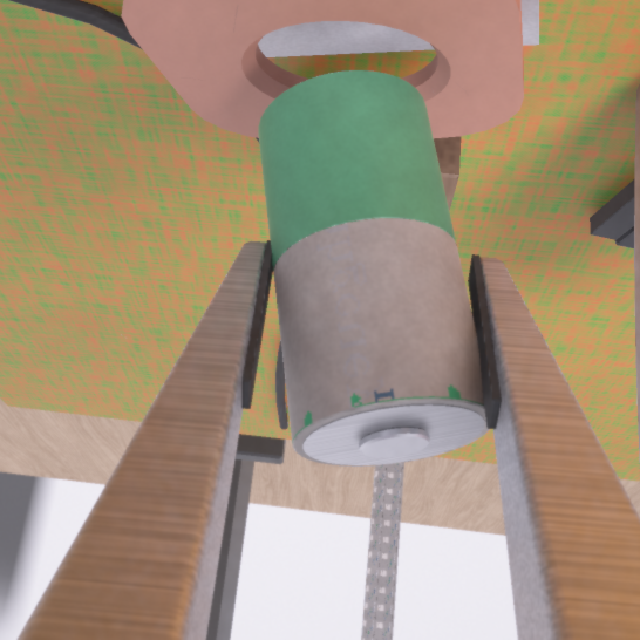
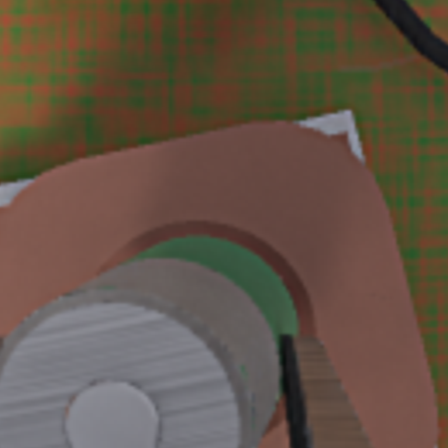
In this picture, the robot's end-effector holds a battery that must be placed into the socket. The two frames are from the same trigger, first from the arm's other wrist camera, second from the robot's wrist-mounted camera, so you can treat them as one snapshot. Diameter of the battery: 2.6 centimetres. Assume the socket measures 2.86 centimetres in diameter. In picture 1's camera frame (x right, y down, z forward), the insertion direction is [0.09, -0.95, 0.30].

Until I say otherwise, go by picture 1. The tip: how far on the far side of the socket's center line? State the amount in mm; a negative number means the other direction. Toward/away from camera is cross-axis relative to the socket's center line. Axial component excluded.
0

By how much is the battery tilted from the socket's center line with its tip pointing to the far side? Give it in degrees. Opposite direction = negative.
13.0

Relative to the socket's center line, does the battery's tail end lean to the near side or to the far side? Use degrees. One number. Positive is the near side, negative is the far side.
13.0

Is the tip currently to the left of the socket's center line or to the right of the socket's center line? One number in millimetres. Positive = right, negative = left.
0
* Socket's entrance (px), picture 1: (345, 72)
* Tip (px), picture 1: (341, 122)
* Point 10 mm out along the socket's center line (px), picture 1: (341, 131)
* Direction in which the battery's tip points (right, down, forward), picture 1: [-0.09, -0.86, 0.51]
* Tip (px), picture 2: (198, 334)
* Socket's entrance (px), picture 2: (196, 338)
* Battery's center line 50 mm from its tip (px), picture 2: (113, 424)
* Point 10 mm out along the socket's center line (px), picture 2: (199, 334)
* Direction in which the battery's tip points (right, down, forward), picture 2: [0.19, 0.16, 0.97]
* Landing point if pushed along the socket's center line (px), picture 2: (196, 337)
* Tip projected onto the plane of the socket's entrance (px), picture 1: (345, 72)

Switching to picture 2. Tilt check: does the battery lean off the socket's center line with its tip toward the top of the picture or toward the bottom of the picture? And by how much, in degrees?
Up, 12.7°

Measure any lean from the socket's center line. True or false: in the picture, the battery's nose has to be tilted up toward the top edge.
False

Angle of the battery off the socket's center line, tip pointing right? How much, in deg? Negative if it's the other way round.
10.8

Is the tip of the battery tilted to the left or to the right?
The tip is tilted to the right.
